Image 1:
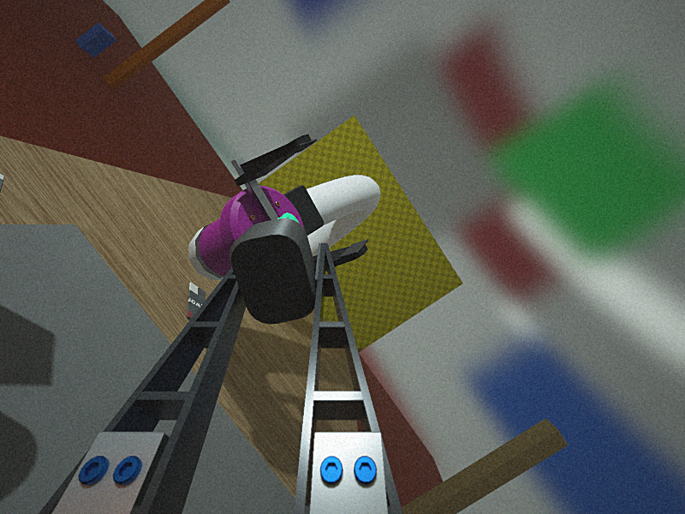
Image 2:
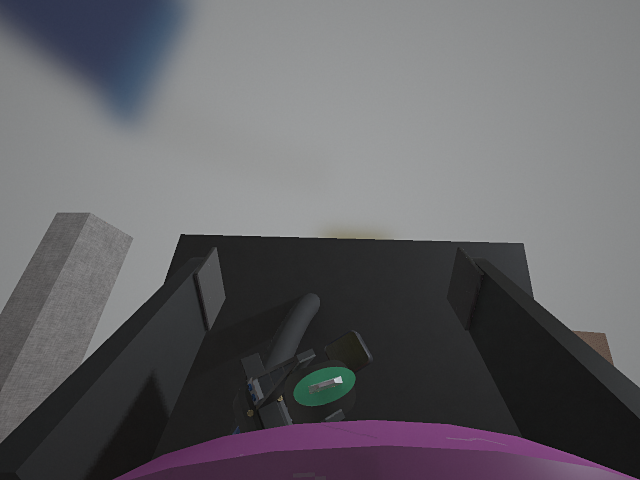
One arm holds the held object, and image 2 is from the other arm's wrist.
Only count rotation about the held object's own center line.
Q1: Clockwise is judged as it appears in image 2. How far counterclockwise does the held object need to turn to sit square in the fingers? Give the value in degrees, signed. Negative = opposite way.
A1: 11
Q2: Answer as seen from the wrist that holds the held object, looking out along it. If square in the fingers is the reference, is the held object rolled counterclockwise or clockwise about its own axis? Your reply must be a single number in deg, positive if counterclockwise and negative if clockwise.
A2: 11
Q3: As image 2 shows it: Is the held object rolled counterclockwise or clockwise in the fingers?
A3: Clockwise
